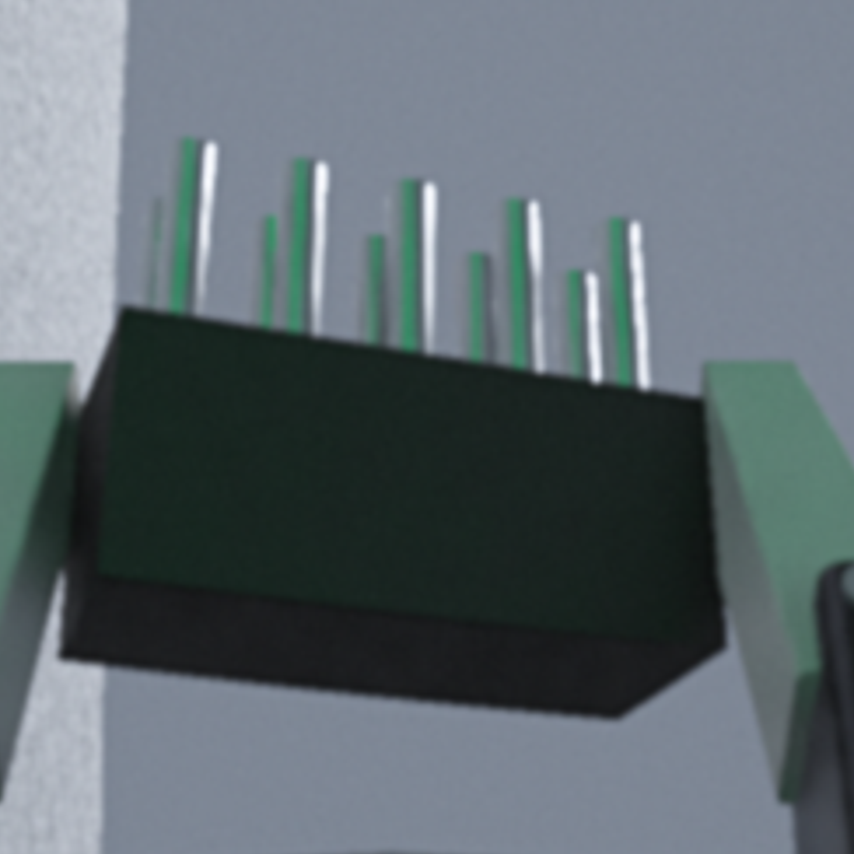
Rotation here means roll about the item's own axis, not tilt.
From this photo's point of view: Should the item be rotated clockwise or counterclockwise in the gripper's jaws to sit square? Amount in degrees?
Counterclockwise, 18°
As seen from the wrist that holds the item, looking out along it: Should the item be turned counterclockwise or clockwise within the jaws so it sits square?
Counterclockwise
